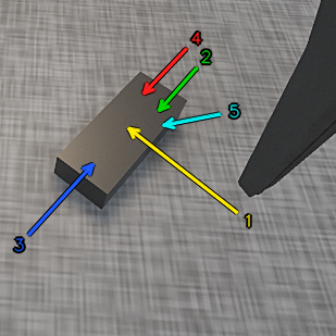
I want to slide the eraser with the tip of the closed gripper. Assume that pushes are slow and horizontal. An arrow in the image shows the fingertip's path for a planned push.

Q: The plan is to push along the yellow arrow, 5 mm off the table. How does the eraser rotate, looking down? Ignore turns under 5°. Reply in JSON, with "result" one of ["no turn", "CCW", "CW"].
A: {"result": "CCW"}
